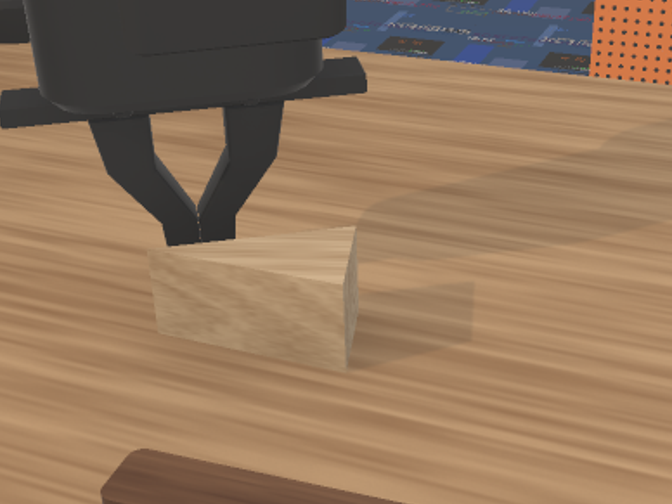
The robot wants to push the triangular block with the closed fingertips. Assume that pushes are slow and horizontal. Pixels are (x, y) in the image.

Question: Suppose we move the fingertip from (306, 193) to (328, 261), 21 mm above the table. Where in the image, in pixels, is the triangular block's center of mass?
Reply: (283, 296)

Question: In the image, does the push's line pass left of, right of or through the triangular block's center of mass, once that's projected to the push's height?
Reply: Right of it

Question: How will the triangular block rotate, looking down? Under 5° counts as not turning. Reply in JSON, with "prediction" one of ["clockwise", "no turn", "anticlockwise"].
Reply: {"prediction": "clockwise"}
